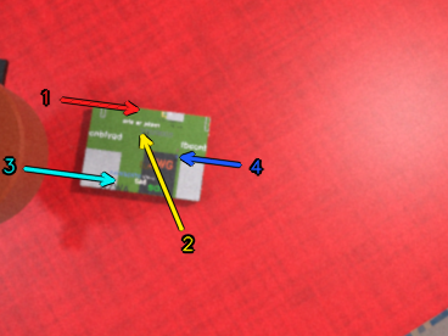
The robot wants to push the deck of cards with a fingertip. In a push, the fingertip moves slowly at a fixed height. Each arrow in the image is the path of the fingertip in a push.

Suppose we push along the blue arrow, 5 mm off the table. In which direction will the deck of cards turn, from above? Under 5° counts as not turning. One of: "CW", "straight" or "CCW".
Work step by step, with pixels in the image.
The push goes from (239, 165) to (182, 157).
In the image, it goes mostly left.
The center of mass is at (147, 152).
The push's line passes through the center of mass.
Pushing left, through the center of mass, slides it with almost no turn.
Answer: straight
